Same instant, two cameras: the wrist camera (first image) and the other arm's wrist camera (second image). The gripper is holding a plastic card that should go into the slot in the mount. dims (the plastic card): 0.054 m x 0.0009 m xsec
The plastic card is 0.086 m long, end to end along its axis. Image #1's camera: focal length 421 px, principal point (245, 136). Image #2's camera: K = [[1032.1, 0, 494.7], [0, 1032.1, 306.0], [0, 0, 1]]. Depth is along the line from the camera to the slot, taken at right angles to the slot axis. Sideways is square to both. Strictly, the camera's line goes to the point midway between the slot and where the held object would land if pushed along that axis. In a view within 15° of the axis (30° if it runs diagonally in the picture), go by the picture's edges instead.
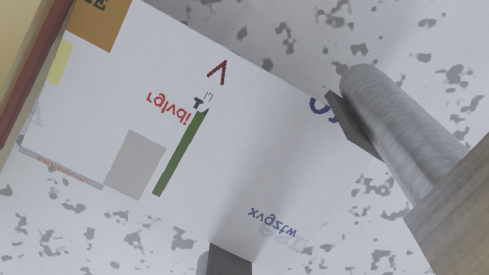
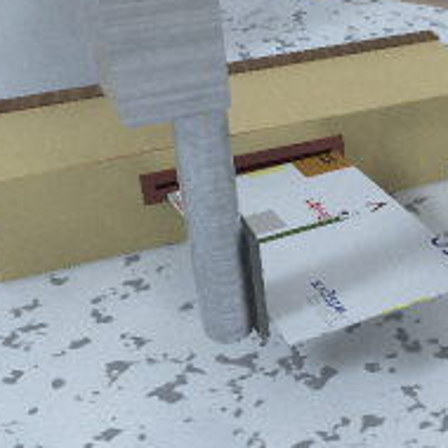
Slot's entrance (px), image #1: (37, 65)
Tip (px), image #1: (50, 68)
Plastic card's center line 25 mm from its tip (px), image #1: (139, 114)
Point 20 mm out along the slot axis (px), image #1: (107, 106)
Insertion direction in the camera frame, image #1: [-0.83, -0.51, -0.23]
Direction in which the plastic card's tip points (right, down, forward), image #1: [-0.87, -0.46, -0.17]
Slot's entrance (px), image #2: (247, 169)
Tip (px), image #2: (255, 172)
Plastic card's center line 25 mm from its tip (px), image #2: (289, 207)
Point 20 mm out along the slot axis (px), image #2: (269, 200)
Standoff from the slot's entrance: 3.3 mm
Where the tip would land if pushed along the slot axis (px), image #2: (251, 168)
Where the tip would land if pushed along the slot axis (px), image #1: (38, 61)
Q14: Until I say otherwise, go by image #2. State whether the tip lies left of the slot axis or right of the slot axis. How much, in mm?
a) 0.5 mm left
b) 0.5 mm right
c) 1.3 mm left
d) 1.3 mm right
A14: d
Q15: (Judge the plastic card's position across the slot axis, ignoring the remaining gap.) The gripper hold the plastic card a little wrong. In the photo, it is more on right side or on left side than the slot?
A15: Right side
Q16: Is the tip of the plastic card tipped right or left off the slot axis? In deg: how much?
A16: 5° left
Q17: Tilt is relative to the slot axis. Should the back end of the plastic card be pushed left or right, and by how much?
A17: Left, 5°
